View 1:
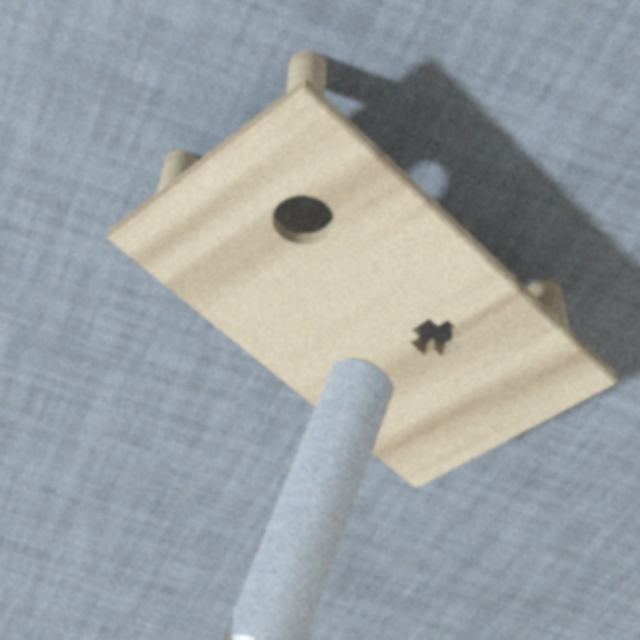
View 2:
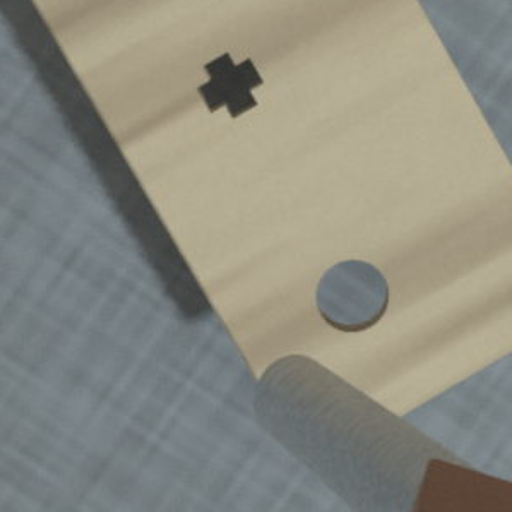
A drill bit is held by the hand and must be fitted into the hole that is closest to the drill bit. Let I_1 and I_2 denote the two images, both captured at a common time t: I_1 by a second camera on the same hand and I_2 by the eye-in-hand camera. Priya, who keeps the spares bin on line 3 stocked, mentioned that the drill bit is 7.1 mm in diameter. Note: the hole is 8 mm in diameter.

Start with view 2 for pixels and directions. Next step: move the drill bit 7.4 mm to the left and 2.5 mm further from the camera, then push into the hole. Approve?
Not yet. That move goes the wrong way. Swing the drill bit's tail end 20.6° to the left and 4.6° further from the camera, pivoting on its leading end. Shift the drill bit 7.4 mm to the right and 2.5 mm further from the camera. Then push it straight in.

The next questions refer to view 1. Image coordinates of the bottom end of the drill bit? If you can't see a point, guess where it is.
(364, 374)

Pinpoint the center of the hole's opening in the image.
(303, 220)

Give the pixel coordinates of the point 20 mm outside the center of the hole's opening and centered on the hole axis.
(295, 329)

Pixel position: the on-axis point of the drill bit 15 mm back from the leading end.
(318, 496)

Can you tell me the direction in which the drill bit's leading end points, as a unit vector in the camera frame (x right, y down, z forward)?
[0.38, -0.68, 0.63]

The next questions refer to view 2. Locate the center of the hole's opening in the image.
(352, 296)

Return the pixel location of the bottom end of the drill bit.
(289, 394)

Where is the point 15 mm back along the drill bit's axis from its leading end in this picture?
(361, 451)

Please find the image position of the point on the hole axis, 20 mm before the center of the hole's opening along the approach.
(369, 374)

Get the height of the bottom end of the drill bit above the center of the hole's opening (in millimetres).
26.8 mm

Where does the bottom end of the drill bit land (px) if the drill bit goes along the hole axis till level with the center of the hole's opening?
(282, 284)

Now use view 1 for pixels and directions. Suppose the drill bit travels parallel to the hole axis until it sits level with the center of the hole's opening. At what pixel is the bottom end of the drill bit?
(364, 219)
